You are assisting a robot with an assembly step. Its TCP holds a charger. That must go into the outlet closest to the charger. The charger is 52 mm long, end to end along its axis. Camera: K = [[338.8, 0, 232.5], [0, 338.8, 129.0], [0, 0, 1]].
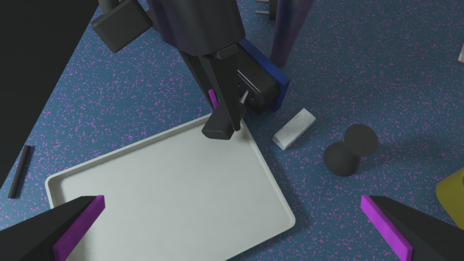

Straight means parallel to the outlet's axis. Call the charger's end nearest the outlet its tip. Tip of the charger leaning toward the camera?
No
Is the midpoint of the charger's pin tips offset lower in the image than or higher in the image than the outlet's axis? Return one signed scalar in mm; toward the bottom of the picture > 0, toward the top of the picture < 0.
-2.2
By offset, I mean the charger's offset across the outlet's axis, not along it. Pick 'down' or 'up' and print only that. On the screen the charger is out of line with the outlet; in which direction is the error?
up
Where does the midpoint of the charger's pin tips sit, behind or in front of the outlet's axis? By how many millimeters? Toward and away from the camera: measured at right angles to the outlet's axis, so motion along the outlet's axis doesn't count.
Hard to tell from this view: probably between 8.0 mm in front and 3.0 mm behind. A closer look or another angle would help.
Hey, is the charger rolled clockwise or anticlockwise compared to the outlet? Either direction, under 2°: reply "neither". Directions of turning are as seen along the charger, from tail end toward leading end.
anticlockwise
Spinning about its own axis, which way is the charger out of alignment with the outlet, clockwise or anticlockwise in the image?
It's out anticlockwise.
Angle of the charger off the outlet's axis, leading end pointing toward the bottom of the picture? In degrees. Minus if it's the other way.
-20
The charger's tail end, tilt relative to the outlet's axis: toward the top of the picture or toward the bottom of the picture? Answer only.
down
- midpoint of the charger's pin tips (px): (240, 91)
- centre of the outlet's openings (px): (245, 91)
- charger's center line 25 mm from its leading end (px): (228, 112)
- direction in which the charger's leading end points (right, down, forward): [0.45, -0.79, 0.41]
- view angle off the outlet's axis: 66°
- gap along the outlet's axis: 5.8 mm
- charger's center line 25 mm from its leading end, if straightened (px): (220, 106)
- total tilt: 22°
